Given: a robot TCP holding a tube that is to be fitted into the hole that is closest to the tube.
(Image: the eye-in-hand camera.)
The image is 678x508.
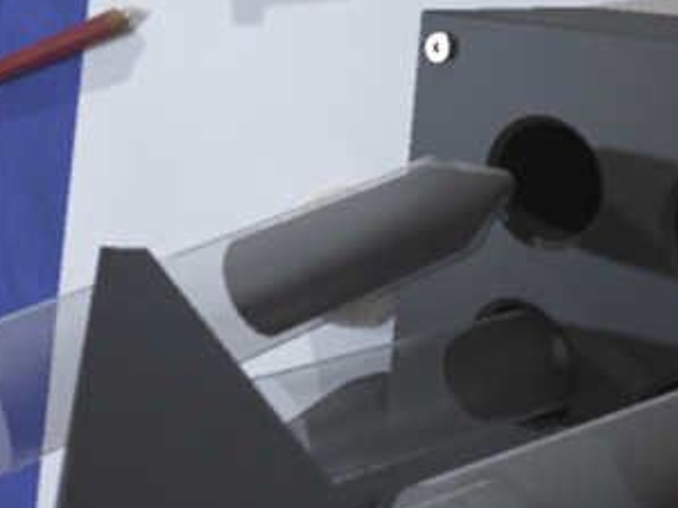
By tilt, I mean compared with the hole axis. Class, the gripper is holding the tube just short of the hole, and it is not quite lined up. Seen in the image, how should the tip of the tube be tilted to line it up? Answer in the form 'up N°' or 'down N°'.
down 10°
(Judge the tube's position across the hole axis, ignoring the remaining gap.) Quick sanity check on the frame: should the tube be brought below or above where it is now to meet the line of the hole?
Below
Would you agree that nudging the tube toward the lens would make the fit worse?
No
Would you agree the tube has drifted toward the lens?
No
